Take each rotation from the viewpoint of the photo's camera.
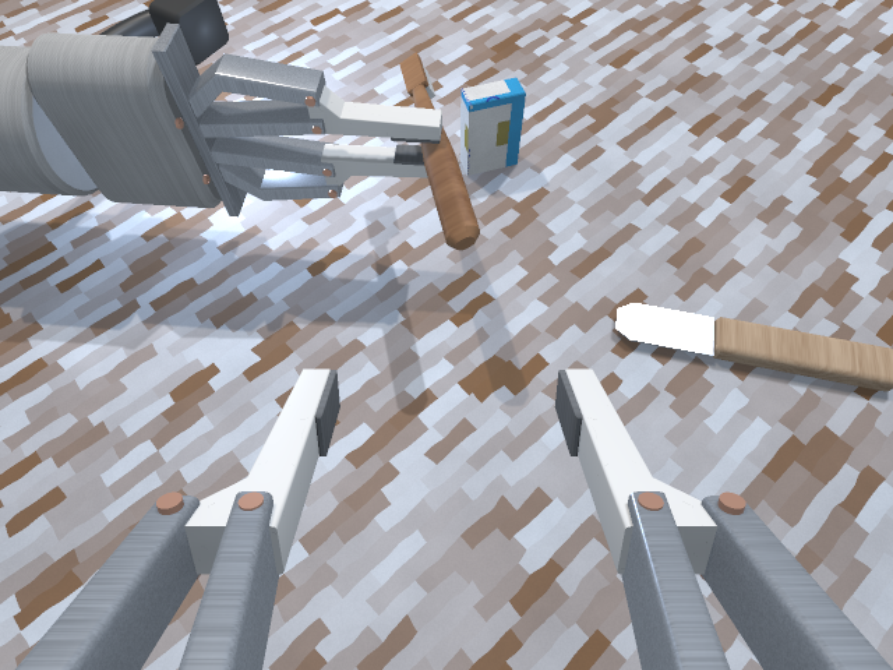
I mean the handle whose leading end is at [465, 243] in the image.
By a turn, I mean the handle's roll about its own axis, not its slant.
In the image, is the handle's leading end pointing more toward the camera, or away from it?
toward
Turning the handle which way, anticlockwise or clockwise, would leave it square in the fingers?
clockwise
